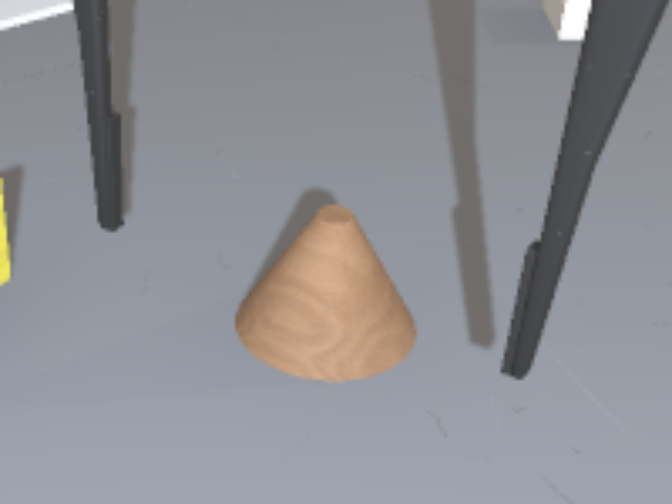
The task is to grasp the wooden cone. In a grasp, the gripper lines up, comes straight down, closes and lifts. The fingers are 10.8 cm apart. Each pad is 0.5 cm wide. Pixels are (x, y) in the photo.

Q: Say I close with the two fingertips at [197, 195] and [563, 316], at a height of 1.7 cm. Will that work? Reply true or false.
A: false
